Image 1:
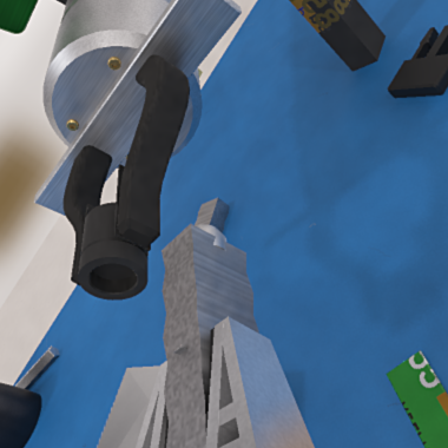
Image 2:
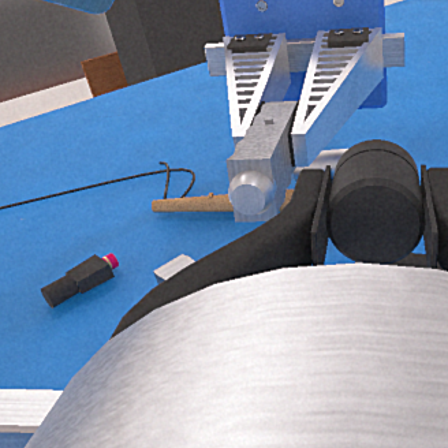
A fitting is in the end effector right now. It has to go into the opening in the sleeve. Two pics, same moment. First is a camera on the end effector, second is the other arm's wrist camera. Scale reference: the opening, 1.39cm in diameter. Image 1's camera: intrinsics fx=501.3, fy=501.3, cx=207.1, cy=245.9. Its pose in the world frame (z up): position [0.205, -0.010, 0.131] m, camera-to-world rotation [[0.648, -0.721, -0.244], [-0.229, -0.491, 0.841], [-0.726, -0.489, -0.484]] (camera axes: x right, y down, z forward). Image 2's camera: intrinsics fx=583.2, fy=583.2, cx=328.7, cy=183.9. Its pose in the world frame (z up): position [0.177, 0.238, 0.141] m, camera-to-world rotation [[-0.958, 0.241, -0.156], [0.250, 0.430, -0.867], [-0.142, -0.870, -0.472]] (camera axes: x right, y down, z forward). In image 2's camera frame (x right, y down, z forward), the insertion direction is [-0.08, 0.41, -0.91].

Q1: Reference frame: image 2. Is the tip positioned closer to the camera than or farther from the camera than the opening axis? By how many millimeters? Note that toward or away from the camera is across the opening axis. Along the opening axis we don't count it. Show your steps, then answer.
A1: Image 2: tip at (248, 199), opening at (376, 179)
Image 1: tip at (203, 236), opening at (113, 279)
Let g be the gap along the axis, d the offset away from image 2's camera, and s the offset to the right in image 2
s ≈ -29.7 mm
In image 2 it looks -6.0 mm out along the axis: 0.4 g - 0.89 d - 0.24 s = -6.0
In image 1 it looks -12.6 mm out along the axis: 0.78 g + 0.12 d + 0.61 s = -12.6
Solving: g = 4.5 mm, d = 16.8 mm
Final answer: Farther, 16.8 mm
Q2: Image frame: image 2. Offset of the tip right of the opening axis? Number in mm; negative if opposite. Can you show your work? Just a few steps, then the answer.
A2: Tip at (248, 199), opening at (376, 179)
Gap along the axis ≈ 4.7 mm
Pushed straight in, it lands at (244, 207)
Its miss has a component of 119.8 px left
Scale that way ≈ 4.03 px/mm
Offset = 119.8 / 4.03 = 29.7 mm
Final answer: -29.7
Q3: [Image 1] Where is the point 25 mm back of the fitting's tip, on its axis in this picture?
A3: (210, 315)
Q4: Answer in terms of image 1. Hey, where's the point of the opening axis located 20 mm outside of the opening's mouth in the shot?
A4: (109, 337)
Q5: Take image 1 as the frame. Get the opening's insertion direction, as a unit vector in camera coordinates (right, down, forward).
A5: [-0.07, -0.74, 0.67]
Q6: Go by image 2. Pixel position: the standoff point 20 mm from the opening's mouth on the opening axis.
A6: (376, 150)
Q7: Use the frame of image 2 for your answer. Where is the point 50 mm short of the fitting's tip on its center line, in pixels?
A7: (278, 136)
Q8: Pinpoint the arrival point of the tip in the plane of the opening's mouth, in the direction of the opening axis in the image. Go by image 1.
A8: (201, 223)
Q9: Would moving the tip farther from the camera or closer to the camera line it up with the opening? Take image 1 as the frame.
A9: Farther
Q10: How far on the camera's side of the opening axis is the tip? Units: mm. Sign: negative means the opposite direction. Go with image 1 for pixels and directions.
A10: 23.4
